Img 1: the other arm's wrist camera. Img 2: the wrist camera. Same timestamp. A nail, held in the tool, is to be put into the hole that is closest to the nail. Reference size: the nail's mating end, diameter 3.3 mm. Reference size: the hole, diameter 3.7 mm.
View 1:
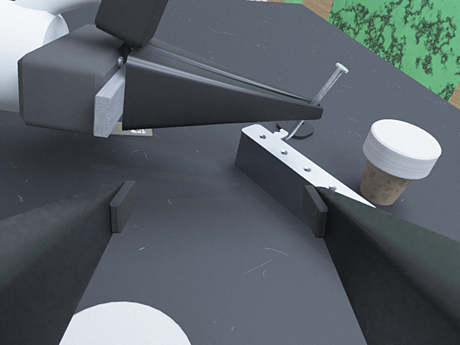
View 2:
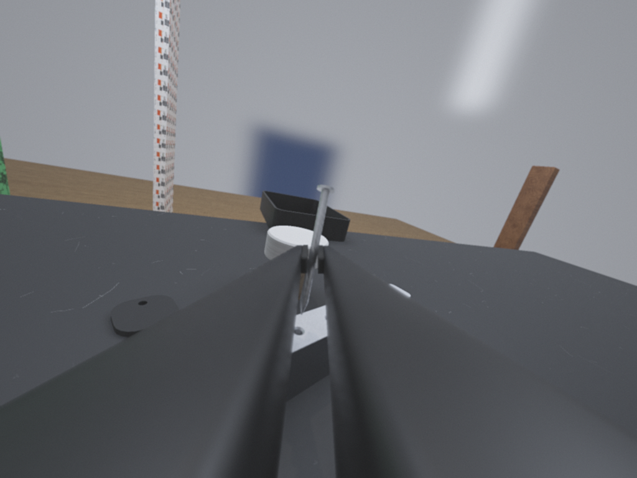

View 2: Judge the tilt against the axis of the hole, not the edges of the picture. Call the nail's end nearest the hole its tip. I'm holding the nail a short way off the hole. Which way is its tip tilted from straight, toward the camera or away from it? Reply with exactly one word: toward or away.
toward
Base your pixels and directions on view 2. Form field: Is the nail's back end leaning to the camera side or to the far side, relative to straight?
The back end leans 20° to the far side.
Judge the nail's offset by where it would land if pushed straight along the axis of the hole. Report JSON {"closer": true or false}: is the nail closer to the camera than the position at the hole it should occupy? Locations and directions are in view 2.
{"closer": true}
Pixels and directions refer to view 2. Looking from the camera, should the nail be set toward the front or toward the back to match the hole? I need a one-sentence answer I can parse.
It should be set toward the back.
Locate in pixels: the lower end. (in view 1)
(286, 139)
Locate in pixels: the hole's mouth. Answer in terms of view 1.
(284, 152)
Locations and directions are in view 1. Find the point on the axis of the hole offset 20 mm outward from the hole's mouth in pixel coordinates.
(293, 123)
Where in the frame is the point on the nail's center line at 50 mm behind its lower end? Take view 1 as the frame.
(341, 68)
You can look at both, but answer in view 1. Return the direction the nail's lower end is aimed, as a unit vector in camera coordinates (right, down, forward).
[-0.50, 0.69, 0.52]
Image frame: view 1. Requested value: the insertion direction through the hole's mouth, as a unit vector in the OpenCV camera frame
[-0.17, 0.78, 0.60]
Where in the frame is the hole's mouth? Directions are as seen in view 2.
(298, 330)
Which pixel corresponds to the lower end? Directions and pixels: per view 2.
(301, 314)
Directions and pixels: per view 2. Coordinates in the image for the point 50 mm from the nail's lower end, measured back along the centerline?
(325, 190)
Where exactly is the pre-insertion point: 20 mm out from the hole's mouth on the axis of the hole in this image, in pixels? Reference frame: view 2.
(308, 288)
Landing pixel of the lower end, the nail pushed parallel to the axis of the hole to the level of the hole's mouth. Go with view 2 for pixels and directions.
(297, 332)
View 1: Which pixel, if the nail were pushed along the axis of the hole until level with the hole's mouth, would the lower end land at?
(282, 151)
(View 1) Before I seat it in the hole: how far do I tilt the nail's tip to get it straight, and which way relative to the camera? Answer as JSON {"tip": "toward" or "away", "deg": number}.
{"tip": "away", "deg": 6}
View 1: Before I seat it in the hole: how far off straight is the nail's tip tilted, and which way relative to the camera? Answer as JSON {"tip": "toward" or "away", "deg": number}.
{"tip": "toward", "deg": 6}
